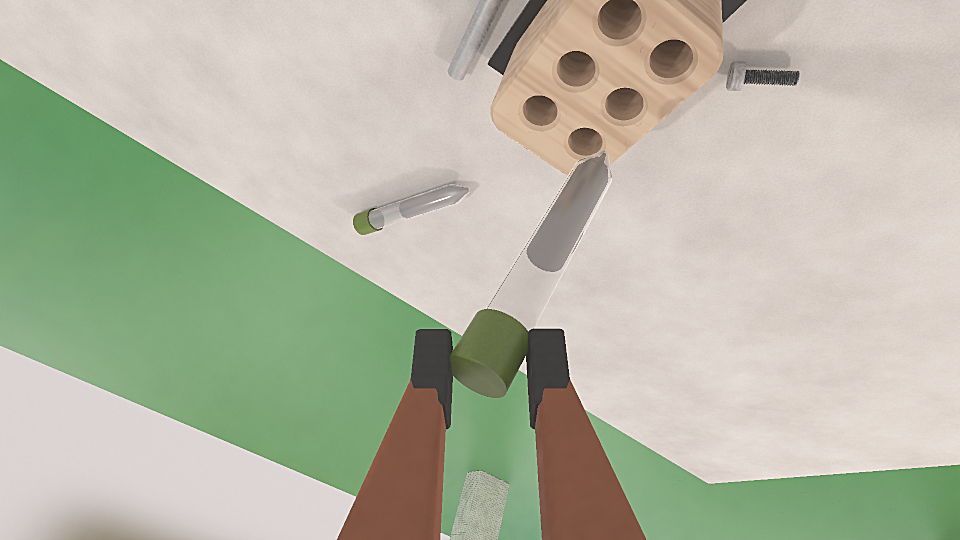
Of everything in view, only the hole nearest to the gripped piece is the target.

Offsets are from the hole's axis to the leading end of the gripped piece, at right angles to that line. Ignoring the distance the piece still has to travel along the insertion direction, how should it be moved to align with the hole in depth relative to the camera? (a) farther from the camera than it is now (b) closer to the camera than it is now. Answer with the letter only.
a

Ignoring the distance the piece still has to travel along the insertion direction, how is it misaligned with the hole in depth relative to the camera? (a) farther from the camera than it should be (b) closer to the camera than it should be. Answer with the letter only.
b

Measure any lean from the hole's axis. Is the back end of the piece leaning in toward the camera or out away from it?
toward

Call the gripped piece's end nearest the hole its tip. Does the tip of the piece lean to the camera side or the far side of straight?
It leans to the far side, by 3°.

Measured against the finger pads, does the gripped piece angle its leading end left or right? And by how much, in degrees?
27° right

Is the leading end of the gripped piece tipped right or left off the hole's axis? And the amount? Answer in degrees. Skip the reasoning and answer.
12° right

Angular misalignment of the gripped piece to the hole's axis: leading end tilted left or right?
Right

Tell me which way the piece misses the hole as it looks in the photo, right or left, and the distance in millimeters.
Left, 4.2 millimeters
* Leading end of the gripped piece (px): [603, 154]
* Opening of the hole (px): [623, 106]
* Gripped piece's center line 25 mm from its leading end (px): [577, 200]
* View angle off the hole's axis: 34°
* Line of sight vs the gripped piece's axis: 38°
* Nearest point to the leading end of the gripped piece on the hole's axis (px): [615, 160]
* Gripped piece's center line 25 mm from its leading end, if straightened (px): [594, 207]
